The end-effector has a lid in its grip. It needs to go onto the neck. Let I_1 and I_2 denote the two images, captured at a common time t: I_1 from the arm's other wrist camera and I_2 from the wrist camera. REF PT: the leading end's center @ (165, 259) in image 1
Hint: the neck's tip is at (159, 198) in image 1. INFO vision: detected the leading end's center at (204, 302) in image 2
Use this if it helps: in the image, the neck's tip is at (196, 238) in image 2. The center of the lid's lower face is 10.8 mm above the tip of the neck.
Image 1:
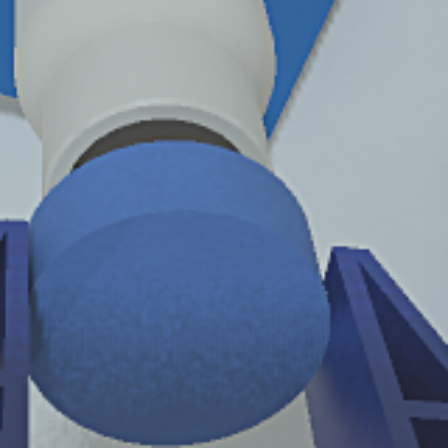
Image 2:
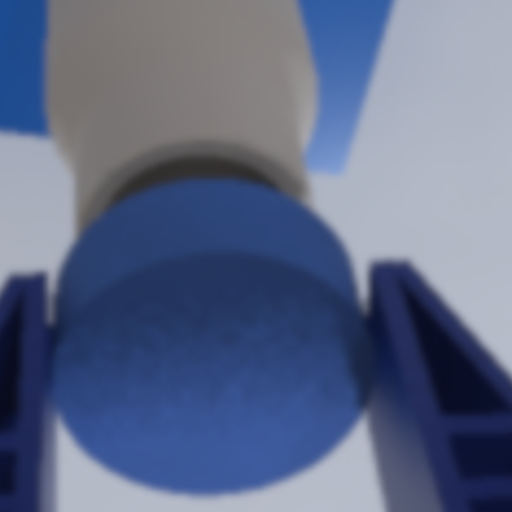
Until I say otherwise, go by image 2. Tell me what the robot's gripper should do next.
It's lined up and straight, so guide it straight on.
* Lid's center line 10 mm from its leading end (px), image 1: (173, 322)
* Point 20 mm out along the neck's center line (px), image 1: (173, 317)
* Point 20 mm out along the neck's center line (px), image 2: (210, 362)
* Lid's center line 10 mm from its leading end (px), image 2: (211, 367)
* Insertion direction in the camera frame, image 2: [-0.01, -0.55, 0.84]
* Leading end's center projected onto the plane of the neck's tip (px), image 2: (197, 238)
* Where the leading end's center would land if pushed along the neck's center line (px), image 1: (159, 198)
